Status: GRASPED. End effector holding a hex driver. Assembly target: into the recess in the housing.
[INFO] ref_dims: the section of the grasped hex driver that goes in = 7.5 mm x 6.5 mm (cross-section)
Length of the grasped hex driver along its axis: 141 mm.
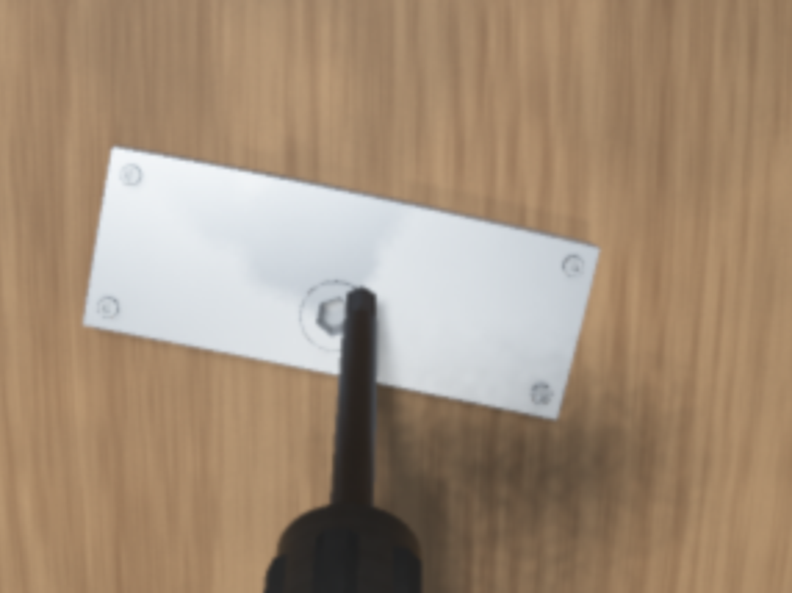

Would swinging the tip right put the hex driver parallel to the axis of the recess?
no

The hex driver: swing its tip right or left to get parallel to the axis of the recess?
left

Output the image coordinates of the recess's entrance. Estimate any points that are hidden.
(335, 316)

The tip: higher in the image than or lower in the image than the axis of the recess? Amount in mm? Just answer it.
6.3 mm higher

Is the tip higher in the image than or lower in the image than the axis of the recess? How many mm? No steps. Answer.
6.3 mm higher

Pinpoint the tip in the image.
(361, 299)

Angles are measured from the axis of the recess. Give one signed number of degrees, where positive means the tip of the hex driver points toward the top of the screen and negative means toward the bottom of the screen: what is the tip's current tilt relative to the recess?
22

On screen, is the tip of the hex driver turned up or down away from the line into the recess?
up

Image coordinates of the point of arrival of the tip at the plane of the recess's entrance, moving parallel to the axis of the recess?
(360, 289)

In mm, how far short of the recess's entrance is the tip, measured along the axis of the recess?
Unclear from nearly end-on: roughly 0 to 18 mm. A look from the side would settle it.

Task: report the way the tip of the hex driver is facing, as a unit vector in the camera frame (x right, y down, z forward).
[0.05, -0.62, 0.78]

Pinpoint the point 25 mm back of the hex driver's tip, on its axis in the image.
(358, 366)

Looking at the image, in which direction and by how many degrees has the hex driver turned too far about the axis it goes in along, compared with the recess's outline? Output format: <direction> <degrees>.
counterclockwise 12

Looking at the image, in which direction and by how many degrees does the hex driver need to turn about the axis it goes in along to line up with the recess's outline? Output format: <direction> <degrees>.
clockwise 12
